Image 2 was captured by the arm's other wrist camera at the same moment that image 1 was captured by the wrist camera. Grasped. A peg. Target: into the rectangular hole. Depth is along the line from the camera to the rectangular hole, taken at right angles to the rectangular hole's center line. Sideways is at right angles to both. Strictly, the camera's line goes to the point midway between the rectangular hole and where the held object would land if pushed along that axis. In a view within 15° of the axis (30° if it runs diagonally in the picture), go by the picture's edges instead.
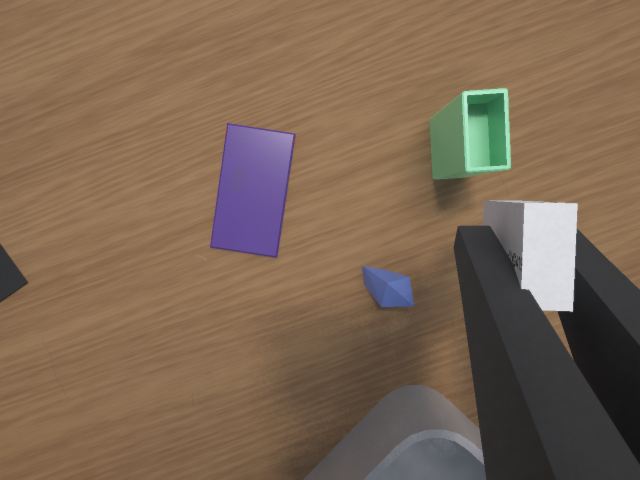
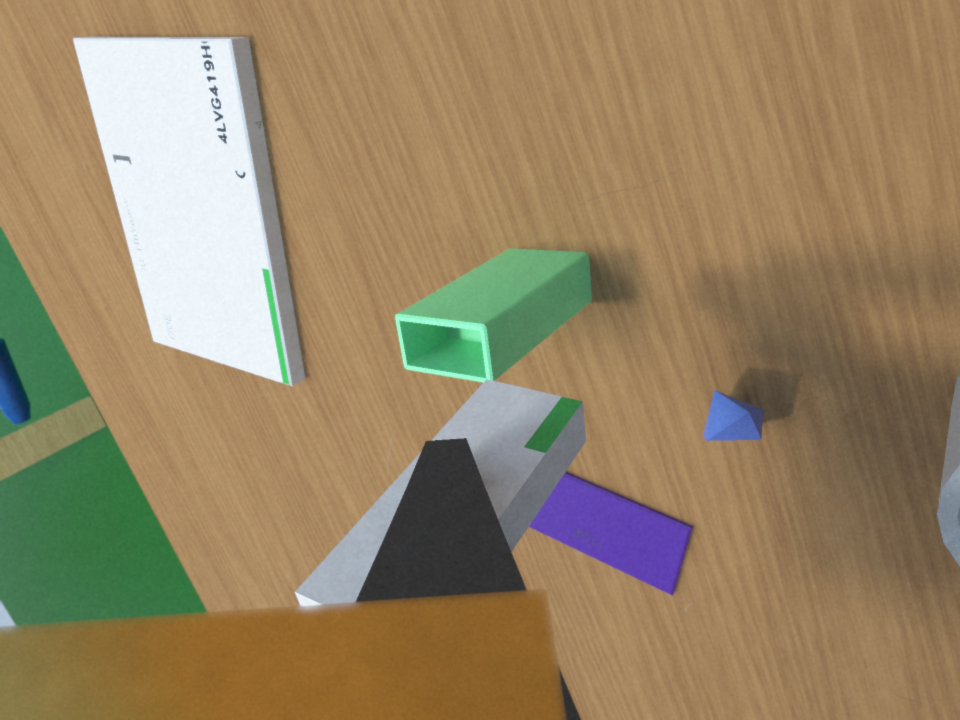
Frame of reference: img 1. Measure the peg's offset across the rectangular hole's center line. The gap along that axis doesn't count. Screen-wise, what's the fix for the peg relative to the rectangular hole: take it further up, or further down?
Take it further up on the screen.
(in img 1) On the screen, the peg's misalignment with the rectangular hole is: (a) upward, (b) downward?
(b) downward
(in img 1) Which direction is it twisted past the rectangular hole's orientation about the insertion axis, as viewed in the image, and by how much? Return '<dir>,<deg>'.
clockwise,4
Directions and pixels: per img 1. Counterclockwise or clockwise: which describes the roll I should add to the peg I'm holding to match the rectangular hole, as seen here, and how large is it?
Counterclockwise, 4°.
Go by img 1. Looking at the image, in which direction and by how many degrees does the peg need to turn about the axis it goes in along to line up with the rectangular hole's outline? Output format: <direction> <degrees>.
counterclockwise 4
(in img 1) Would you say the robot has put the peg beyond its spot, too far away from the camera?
No
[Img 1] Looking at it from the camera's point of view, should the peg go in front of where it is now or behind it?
behind
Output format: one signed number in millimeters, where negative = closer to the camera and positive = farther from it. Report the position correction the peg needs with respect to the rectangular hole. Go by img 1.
3.5
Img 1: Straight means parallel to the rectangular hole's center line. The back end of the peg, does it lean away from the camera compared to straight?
No
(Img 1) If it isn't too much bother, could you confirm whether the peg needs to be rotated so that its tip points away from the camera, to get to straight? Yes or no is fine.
No
